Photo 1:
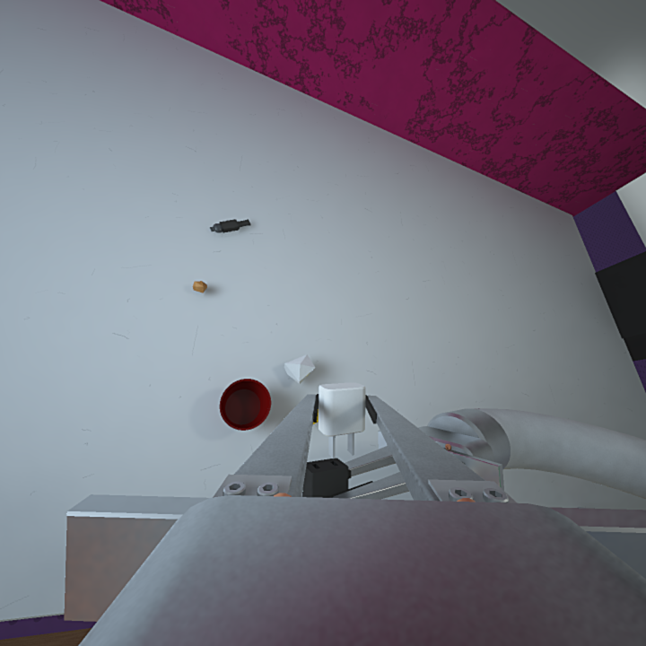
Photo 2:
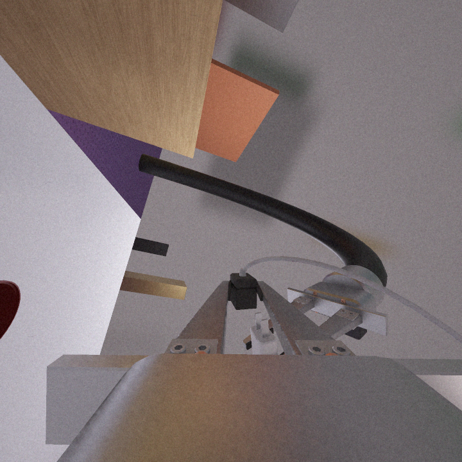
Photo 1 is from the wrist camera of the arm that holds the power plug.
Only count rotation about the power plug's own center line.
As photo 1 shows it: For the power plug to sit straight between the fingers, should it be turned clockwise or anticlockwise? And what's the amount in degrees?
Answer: clockwise, 22°
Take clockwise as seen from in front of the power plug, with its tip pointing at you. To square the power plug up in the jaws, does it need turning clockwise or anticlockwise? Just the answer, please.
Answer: anticlockwise
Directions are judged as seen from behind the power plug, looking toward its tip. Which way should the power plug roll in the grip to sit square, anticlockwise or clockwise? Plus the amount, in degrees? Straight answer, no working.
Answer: clockwise, 22°
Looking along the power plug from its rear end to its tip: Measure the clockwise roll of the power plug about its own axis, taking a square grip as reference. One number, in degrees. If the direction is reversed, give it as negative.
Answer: -22
